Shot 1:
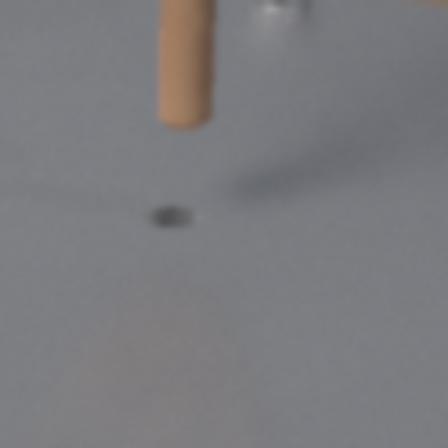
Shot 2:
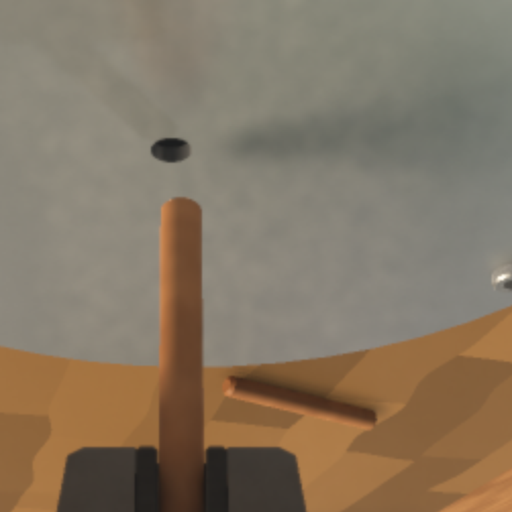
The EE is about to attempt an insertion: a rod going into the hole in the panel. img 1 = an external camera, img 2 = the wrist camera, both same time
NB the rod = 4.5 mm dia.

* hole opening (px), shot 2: [171, 150]
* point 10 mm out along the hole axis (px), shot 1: [179, 99]
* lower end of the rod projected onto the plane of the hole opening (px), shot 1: [179, 212]
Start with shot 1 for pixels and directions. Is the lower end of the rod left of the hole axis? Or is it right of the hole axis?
right
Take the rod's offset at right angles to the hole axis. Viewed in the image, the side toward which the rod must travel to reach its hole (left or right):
Left
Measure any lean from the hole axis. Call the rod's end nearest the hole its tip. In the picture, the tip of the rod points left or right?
right
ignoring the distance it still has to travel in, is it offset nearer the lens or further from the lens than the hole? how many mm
further from the lens, 1 mm
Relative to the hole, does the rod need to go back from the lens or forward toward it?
Forward toward the lens, 1 mm.
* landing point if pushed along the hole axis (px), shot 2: [181, 148]
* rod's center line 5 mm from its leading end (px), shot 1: [186, 64]
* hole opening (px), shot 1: [172, 217]
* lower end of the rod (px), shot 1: [185, 125]
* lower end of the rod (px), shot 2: [181, 204]
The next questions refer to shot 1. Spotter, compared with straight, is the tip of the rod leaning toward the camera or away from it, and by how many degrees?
Toward the camera, 3°
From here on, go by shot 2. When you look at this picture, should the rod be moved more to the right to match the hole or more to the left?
left
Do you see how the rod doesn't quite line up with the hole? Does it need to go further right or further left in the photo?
It needs to go further left.
